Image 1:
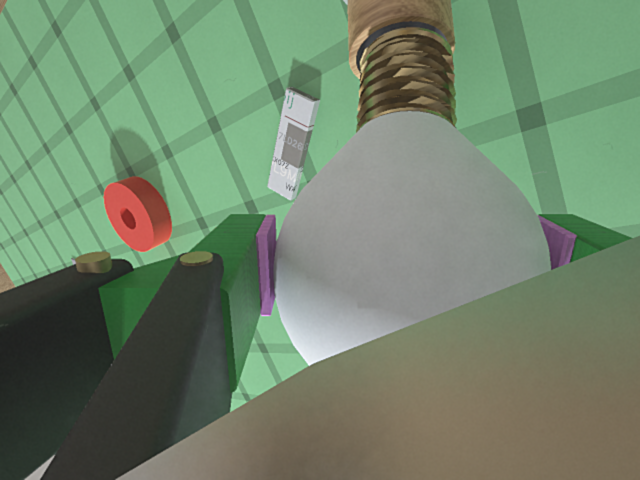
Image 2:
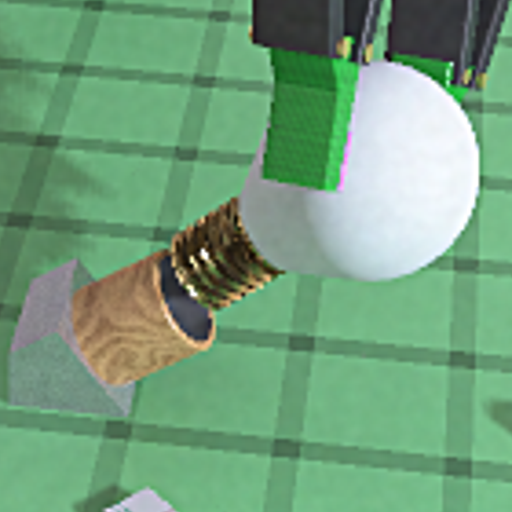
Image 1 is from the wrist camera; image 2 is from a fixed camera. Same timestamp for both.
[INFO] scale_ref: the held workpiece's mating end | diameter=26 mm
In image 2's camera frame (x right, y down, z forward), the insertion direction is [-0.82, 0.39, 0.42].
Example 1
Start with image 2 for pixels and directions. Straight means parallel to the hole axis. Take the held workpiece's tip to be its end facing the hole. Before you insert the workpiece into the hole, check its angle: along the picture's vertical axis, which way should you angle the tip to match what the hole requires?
Up
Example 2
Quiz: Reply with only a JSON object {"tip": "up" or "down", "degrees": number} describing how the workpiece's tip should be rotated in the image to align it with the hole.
{"tip": "up", "degrees": 5}
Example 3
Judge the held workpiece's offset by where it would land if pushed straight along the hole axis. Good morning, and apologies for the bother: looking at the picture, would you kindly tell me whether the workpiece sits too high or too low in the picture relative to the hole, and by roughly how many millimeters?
Too high, by 5.4 mm
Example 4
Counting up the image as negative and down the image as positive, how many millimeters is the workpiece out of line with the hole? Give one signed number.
-5.4 mm
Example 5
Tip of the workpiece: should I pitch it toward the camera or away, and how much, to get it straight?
Toward, 4°
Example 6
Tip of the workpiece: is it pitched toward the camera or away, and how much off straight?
Away, 4°
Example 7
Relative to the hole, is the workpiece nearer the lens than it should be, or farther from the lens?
Farther
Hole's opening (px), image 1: (400, 57)
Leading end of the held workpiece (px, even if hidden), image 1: (406, 63)
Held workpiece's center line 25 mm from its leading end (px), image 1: (404, 140)
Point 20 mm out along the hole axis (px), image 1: (404, 117)
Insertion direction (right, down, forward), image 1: [-0.01, -0.97, 0.24]
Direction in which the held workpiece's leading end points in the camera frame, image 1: [0.08, -0.95, 0.31]
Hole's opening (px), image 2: (185, 298)
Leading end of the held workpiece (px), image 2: (197, 272)
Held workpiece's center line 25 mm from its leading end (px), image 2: (266, 231)
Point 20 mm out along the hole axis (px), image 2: (244, 271)
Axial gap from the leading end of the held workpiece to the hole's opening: 6.5 mm
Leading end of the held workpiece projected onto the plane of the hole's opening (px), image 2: (178, 280)
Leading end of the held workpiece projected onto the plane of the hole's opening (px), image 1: (404, 43)
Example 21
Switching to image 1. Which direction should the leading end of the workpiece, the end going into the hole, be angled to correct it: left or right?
left
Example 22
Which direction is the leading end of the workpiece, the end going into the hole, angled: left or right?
right
